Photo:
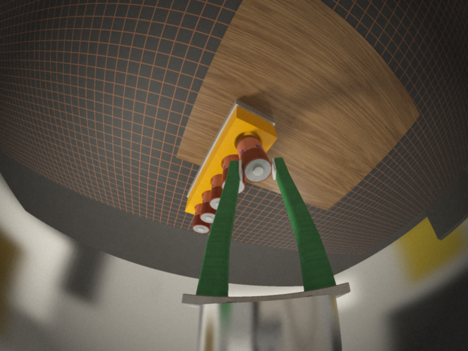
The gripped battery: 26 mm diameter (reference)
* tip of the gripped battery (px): (248, 145)
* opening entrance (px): (248, 143)
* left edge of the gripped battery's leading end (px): (236, 147)
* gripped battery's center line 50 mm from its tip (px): (258, 170)
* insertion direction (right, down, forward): [0.02, -0.69, 0.72]
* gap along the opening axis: 3.7 mm
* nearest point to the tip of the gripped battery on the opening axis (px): (248, 144)
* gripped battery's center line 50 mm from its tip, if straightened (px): (250, 177)
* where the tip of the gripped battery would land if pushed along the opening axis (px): (247, 143)
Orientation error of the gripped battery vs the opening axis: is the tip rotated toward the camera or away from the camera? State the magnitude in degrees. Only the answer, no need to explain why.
away, 8 degrees
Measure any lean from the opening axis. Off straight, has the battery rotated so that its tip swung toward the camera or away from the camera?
Away from the camera
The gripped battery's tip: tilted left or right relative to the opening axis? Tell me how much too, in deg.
left, 8 degrees
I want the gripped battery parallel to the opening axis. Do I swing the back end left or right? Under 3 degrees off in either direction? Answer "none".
left
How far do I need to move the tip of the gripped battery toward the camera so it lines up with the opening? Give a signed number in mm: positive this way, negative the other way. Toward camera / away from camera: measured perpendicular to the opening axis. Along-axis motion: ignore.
0.8
